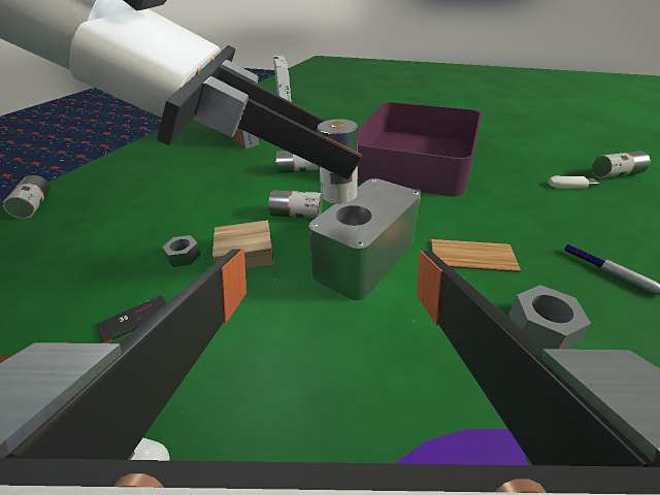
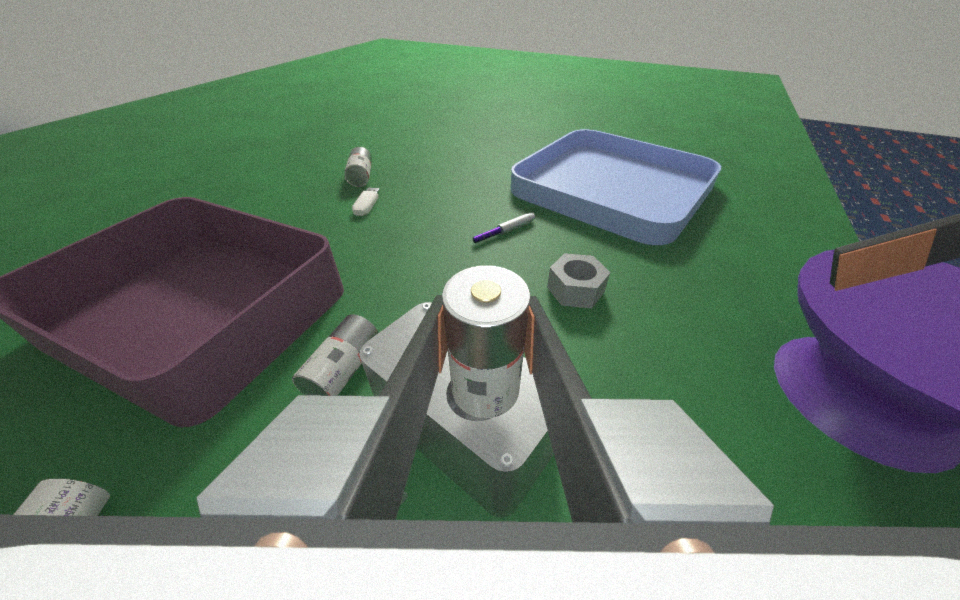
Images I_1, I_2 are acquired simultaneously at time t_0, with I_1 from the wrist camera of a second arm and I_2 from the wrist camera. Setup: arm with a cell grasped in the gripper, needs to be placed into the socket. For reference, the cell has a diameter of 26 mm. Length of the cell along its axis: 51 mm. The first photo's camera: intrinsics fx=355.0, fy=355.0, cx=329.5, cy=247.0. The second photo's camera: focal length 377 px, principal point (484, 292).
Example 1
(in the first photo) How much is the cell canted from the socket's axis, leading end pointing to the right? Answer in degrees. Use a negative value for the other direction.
+1

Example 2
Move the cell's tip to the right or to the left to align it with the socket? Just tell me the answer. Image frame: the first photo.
Right

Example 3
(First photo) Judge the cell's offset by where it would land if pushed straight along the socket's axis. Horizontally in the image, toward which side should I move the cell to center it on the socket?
The right.

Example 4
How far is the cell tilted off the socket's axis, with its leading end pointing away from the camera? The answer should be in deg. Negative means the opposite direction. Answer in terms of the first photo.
0

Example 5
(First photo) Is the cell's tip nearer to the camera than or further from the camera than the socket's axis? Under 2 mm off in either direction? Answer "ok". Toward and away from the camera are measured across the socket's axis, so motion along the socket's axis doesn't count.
Nearer

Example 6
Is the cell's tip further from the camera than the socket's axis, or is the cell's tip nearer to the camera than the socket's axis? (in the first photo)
Nearer
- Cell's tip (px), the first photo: (339, 194)
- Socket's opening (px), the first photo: (353, 215)
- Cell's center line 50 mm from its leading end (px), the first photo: (337, 125)
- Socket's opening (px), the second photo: (477, 392)
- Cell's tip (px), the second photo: (485, 387)
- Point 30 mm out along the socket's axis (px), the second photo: (476, 349)
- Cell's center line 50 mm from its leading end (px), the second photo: (486, 292)
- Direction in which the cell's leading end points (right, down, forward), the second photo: [0.00, 0.73, 0.68]
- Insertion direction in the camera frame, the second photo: [0.00, 0.74, 0.67]
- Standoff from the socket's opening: 2.07 cm
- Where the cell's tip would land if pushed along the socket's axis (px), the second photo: (485, 415)
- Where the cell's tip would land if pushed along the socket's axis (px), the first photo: (339, 218)
